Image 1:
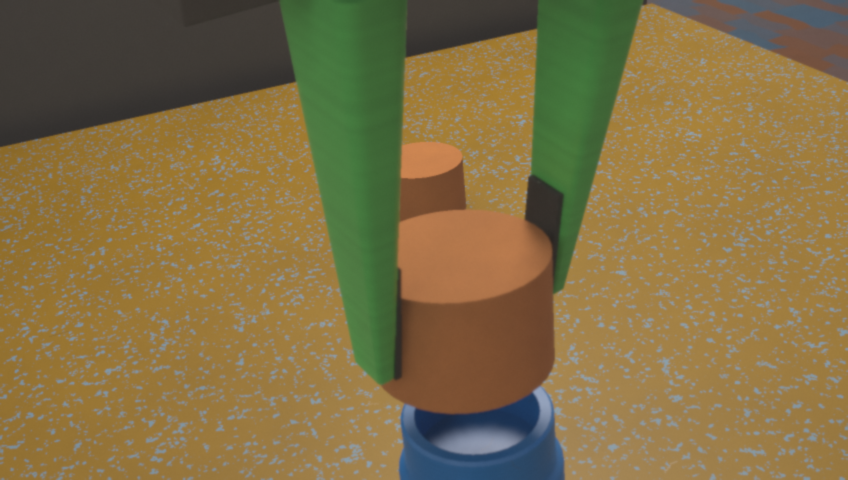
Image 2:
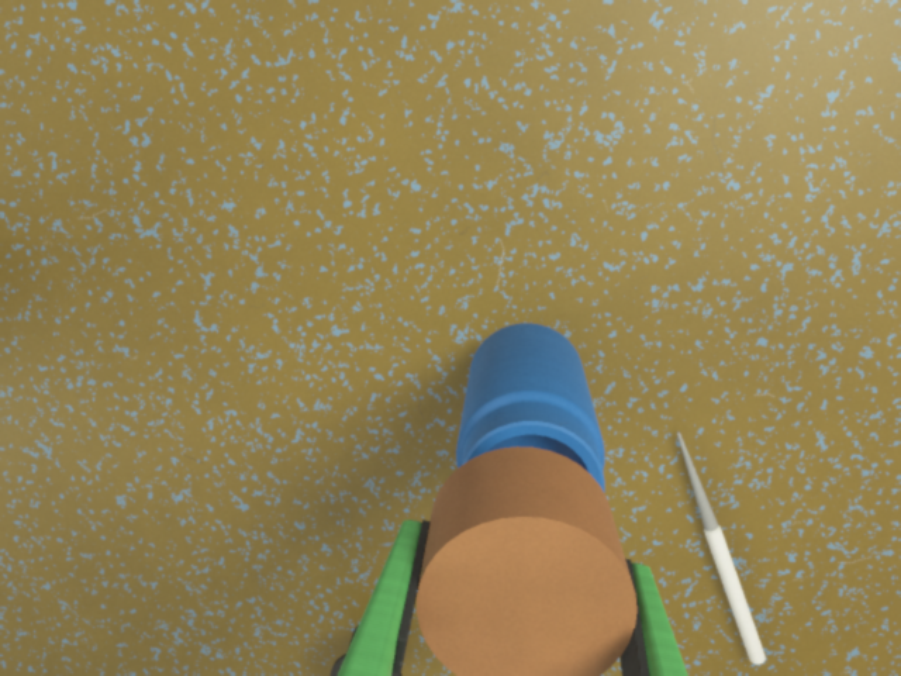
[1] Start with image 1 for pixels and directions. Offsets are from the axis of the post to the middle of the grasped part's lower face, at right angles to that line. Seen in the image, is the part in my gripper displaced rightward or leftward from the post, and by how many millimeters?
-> Leftward, 2.1 mm
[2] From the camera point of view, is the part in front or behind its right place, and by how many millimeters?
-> In front, 2.0 mm
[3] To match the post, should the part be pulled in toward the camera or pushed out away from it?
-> Pushed out
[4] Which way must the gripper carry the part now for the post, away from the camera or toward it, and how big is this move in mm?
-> Away from the camera, 2.0 mm.
